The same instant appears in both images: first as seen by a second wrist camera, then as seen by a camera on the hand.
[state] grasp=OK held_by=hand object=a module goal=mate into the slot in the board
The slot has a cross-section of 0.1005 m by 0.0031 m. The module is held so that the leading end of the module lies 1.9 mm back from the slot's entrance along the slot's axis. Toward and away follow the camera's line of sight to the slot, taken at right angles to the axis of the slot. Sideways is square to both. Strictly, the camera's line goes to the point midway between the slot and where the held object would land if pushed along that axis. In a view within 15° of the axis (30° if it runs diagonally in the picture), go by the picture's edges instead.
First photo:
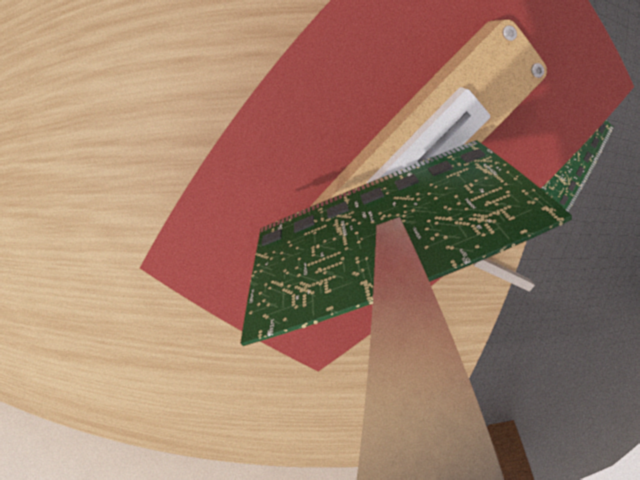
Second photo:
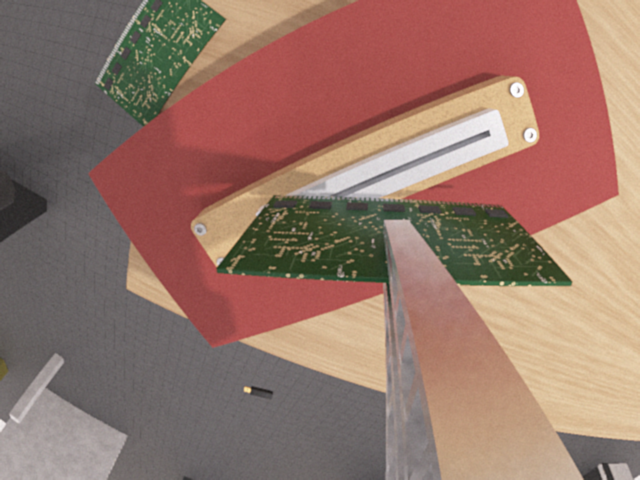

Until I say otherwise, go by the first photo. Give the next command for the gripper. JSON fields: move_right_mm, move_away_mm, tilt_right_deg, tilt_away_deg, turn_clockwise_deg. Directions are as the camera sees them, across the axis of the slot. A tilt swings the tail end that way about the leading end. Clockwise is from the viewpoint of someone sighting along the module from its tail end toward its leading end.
{"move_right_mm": 4.5, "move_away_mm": 9.1, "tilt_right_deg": -2, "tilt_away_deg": -2, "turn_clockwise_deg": -26}
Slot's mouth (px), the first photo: (384, 197)
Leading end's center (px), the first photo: (368, 184)
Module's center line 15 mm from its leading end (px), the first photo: (375, 200)
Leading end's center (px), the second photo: (390, 200)
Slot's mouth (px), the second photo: (380, 177)
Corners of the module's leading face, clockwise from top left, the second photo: (279, 195), (495, 204), (494, 207), (279, 198)
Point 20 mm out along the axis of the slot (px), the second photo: (385, 193)
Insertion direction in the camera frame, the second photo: [0.09, -0.46, 0.88]
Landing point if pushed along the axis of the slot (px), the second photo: (389, 198)
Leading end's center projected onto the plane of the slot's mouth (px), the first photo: (368, 182)
